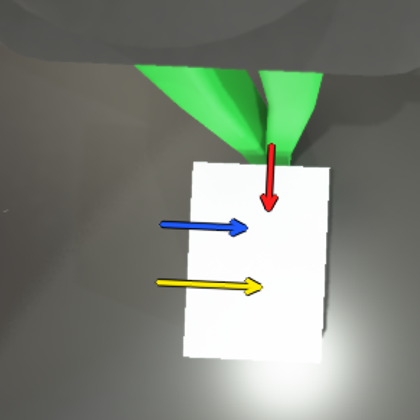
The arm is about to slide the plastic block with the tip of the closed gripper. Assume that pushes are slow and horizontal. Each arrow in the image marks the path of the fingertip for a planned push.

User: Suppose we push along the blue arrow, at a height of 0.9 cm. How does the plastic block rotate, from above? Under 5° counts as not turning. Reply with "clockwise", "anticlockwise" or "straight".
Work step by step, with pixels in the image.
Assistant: The push goes from [162, 224] to [244, 228].
In the image, it goes mostly right.
The center of mass is at [264, 264].
The push's line passes above the center of mass.
Pushing right, above the center of mass, turns it clockwise.
Answer: clockwise
